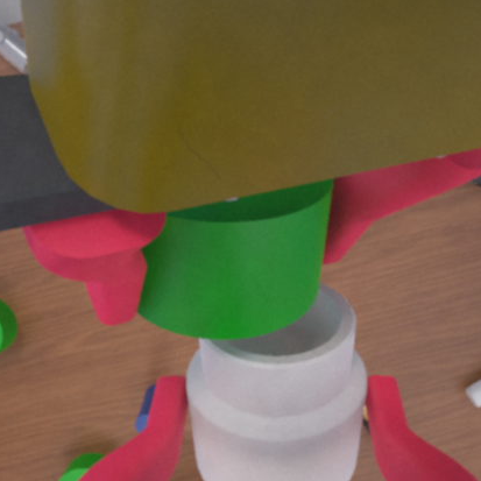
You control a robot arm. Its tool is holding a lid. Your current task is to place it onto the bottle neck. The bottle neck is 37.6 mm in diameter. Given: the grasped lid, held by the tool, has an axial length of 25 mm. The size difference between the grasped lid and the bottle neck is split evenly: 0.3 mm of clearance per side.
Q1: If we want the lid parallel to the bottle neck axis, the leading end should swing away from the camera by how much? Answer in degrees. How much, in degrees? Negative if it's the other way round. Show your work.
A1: If it were straight, the lid would be seen about 58° from end-on
It's seen about 56° from end-on
Its rear end leans 58 - 56 = 2° toward the camera, so its leading end points away from the camera
So: -2

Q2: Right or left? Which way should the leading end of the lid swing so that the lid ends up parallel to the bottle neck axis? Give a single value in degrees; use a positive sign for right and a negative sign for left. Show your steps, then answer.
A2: Leading end at (222, 278)
10 mm back along its center line: (222, 238)
If it were straight, that would be at (219, 237)
The difference has a component of 2.9 px right
At about 4.83 px/mm, that's 2.9 / 4.83 = 0.6 mm
Its rear end leans asin(0.6 / 10) = 3° that way, so its leading end points left
So: 3

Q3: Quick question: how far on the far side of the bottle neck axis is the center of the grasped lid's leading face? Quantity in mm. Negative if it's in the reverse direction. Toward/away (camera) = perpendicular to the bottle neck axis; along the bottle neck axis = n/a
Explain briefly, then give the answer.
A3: Leading end at (222, 278), bottle neck at (276, 314)
Gap along the axis ≈ 12.2 mm
Pushed straight on, it lands at (225, 323)
Its miss has a component of 7.1 px toward the camera
Scale that way ≈ 2.51 px/mm
Offset = 7.1 / 2.51 = 2.8 mm
So: -2.8

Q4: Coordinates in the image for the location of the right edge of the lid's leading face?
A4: (317, 280)

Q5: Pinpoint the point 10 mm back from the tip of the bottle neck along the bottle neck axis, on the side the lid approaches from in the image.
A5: (276, 278)

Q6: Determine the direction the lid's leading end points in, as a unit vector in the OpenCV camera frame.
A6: [-0.05, 0.77, 0.64]
